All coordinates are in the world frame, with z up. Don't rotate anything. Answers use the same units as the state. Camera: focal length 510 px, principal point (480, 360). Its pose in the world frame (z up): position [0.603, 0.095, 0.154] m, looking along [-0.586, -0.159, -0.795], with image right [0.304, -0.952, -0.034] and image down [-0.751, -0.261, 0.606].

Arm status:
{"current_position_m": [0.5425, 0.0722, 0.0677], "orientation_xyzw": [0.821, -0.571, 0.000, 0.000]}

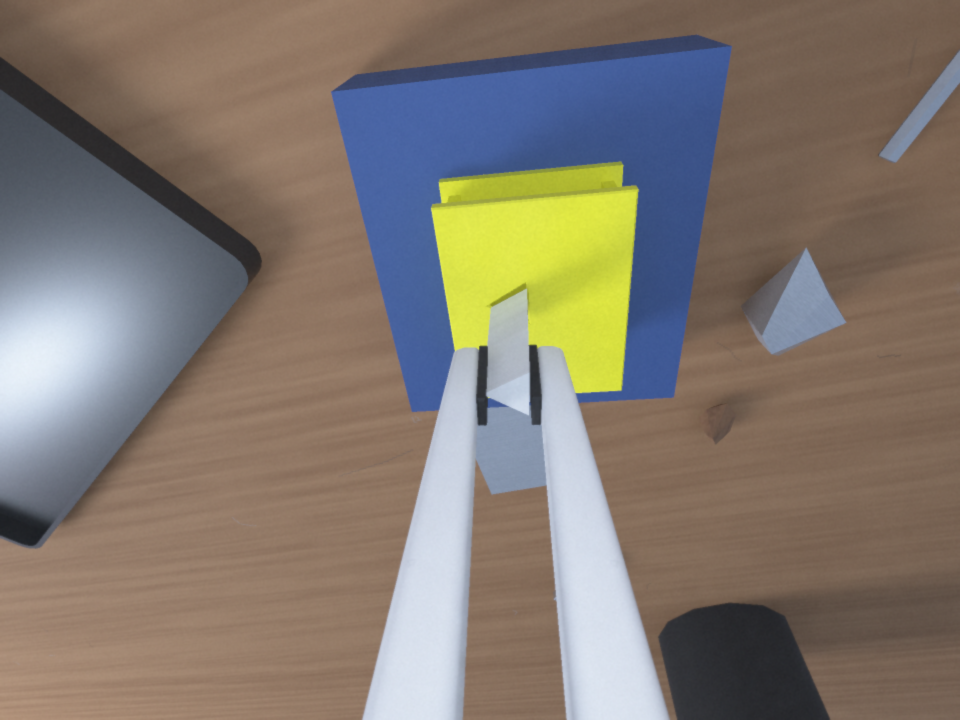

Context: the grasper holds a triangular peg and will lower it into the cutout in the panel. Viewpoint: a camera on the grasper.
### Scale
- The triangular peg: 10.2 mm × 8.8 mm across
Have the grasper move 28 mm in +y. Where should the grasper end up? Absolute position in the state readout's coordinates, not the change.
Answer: [0.5425, 0.1002, 0.0677]
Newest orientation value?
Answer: [0.821, -0.571, 0.000, 0.000]
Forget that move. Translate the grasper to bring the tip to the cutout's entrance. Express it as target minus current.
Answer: [0.0001, 0.0001, -0.0013]
